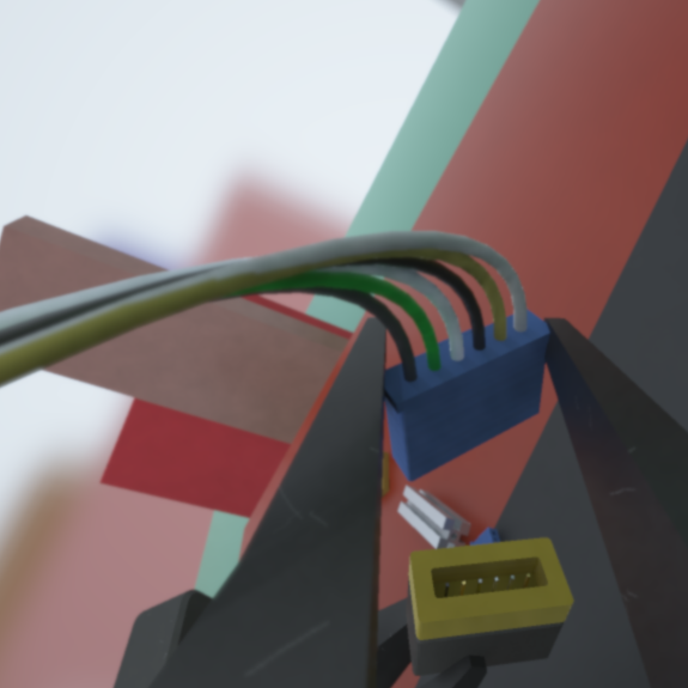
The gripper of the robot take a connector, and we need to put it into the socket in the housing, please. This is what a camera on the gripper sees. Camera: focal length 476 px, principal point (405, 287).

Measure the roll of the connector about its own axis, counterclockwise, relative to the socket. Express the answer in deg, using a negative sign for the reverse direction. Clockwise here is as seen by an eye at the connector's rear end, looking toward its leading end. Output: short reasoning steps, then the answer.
Across its leading end, its midline runs from (400, 469) to (528, 401)
Matched to the socket, that would run from (391, 445) to (543, 422)
So it's rolled about 22° counterclockwise
So: 22

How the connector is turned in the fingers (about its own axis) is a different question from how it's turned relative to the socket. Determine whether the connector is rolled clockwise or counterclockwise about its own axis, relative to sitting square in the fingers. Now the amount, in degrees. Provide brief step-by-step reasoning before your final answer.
Across its leading end, its midline runs from (400, 469) to (528, 401)
Square in the fingers, that would run from (391, 437) to (546, 429)
So it's rolled about 28° counterclockwise
So: Counterclockwise, 28 degrees

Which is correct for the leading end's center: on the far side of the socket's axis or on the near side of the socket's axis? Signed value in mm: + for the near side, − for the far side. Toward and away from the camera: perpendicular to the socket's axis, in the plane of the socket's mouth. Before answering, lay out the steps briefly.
Leading end at (468, 433), socket at (489, 576)
Gap along the axis ≈ 55.5 mm
Pushed straight in, it lands at (444, 587)
Its miss has a component of 25.3 px to the near side
Scale that way ≈ 4.14 px/mm
Offset = 25.3 / 4.14 = 6.1 mm
So: 6.1

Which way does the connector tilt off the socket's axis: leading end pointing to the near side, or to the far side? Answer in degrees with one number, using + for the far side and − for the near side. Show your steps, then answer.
Leading end at (468, 433)
10 mm back along its center line: (468, 395)
If it were straight, that would be at (474, 393)
The difference has a component of 2.5 px to the near side
At about 4.17 px/mm, that's 2.5 / 4.17 = 0.6 mm
Its rear end leans asin(0.6 / 10) = 3° that way, so its leading end points to the far side
So: 3

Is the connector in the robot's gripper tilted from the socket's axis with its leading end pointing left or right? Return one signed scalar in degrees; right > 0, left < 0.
5

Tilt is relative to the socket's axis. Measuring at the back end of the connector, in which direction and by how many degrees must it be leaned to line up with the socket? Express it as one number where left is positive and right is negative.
-5°
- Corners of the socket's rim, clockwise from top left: (430, 568), (539, 556), (549, 585), (435, 598)
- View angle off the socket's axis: 28 degrees
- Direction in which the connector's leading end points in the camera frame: [0.07, 0.83, 0.56]
